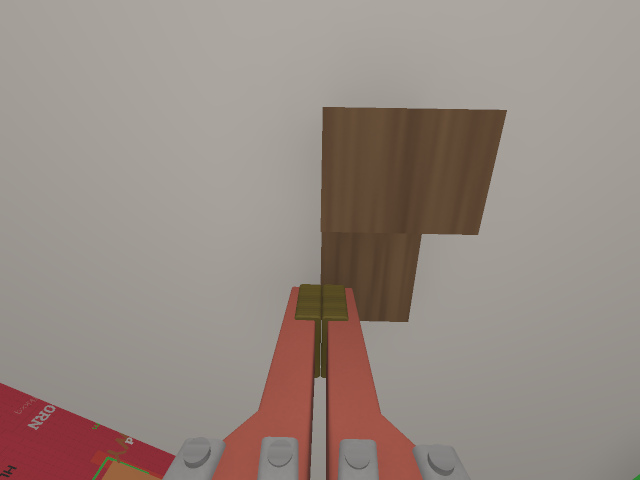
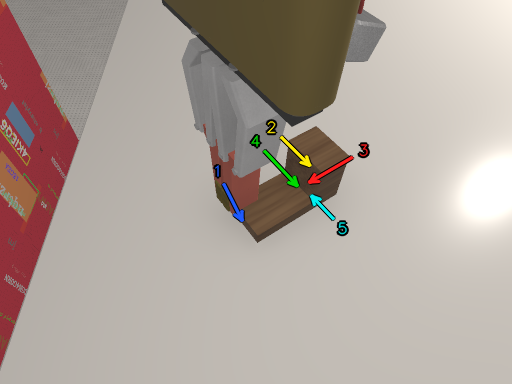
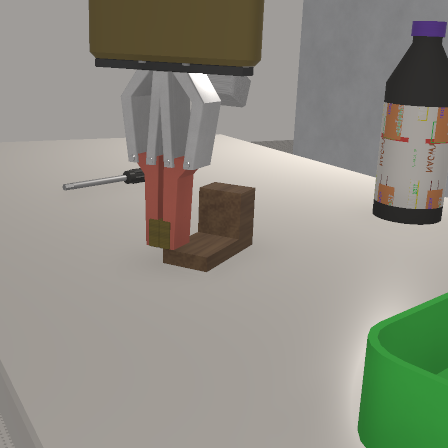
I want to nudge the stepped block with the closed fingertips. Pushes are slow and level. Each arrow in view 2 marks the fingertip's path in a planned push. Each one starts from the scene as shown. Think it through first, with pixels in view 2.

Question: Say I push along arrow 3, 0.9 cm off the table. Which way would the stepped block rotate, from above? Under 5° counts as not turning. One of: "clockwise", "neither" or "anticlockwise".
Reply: Center of mass: (300, 180)
Path: (351, 157) to (309, 182)
Looking along the push, its line passes 0.1 cm left of the center of mass.
That leaves almost no lever to turn it.
Answer: neither

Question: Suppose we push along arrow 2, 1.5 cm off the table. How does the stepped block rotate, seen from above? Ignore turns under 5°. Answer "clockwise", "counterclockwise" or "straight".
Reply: Center of mass: (300, 180)
Path: (281, 137) to (309, 165)
Looking along the push, its line passes 1.7 cm left of the center of mass.
Pushing on the left turns it clockwise.
Answer: clockwise
